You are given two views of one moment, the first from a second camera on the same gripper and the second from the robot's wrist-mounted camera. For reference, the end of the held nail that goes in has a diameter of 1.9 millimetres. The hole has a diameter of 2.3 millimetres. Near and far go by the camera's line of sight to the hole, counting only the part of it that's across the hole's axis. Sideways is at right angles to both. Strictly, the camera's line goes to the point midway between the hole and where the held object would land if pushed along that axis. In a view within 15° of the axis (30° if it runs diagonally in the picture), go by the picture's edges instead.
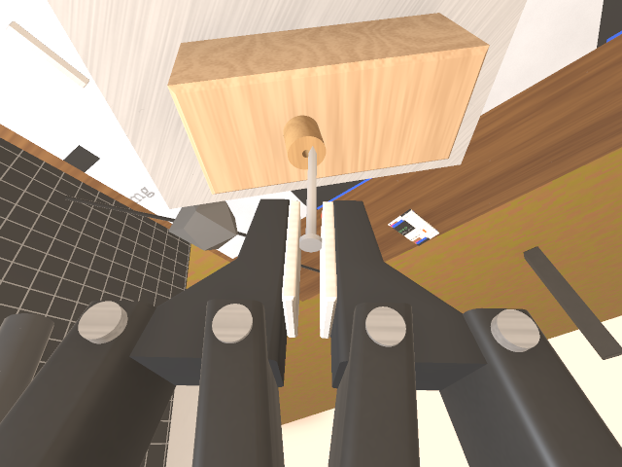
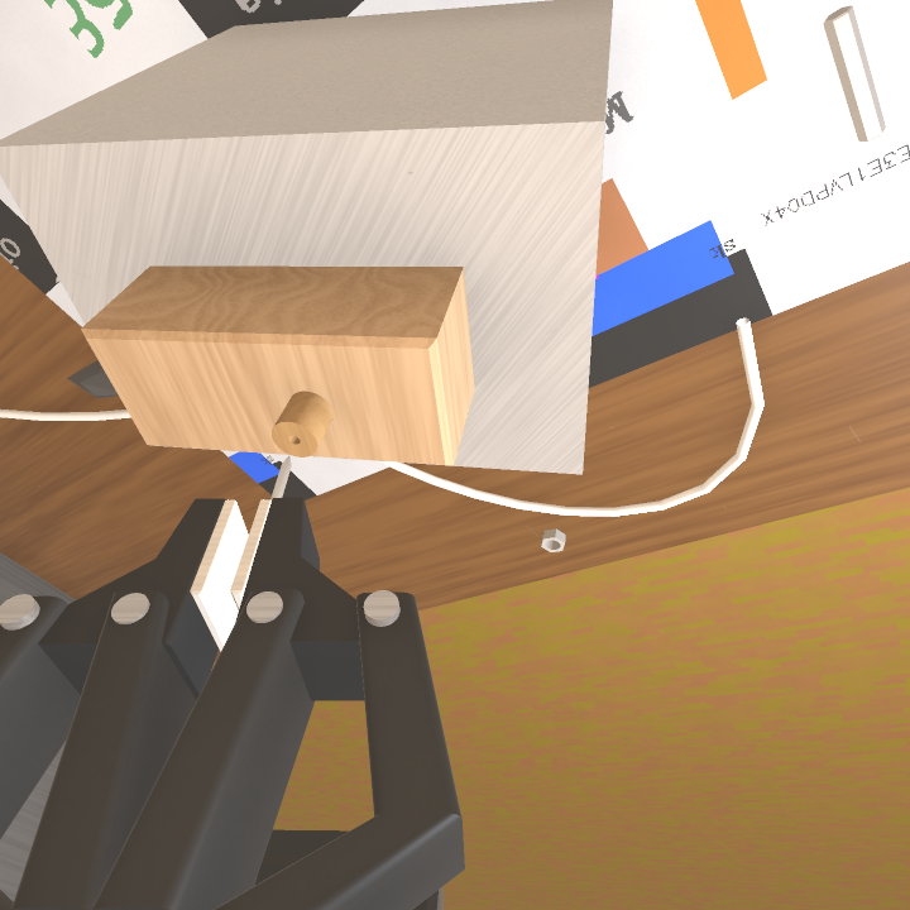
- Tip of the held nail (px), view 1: [312, 146]
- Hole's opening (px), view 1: [307, 153]
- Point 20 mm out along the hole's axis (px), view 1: [323, 213]
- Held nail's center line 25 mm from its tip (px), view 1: [310, 233]
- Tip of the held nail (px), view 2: [289, 455]
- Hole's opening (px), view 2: [294, 440]
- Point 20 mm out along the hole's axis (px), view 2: [251, 517]
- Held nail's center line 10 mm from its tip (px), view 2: [278, 492]
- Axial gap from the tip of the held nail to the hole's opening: 1.6 mm
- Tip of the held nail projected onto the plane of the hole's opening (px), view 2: [292, 450]
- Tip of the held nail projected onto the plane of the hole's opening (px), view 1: [311, 142]
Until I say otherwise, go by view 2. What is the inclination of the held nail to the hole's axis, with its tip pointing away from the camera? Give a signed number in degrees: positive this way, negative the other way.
8
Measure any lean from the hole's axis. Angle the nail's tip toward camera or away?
toward
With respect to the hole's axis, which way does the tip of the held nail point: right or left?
Left
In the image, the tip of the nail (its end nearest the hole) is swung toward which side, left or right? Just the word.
left
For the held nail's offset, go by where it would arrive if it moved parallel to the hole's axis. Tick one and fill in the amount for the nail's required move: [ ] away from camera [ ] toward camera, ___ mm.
Toward camera, 3.0 mm
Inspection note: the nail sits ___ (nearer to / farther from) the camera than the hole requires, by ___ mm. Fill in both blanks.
Farther from, 3.0 mm
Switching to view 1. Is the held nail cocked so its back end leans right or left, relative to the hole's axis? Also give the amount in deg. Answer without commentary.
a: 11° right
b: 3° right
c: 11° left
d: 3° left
c
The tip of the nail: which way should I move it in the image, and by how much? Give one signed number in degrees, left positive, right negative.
11°
